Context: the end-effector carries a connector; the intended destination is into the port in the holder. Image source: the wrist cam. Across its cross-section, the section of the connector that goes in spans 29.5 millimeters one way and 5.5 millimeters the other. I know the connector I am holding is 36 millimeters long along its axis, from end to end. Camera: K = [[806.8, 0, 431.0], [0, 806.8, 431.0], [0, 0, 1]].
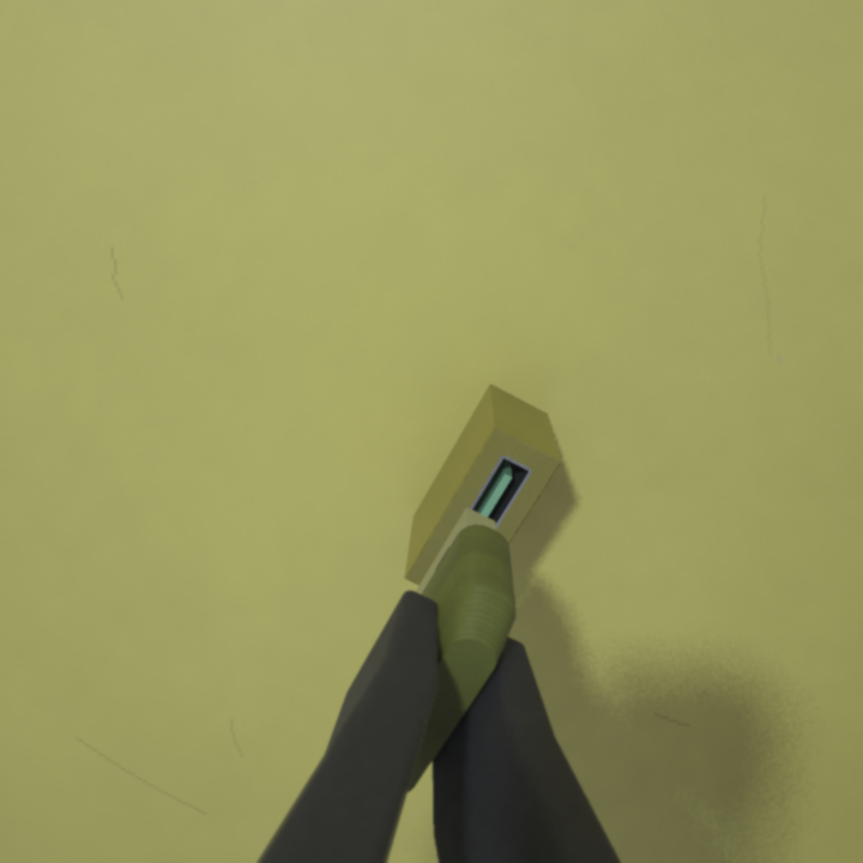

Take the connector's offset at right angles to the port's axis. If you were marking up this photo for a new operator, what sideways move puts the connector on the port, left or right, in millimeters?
Right, 7.7 mm
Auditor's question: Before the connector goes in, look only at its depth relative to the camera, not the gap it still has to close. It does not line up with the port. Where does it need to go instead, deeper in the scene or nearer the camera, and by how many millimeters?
Deeper in the scene, 3.3 mm
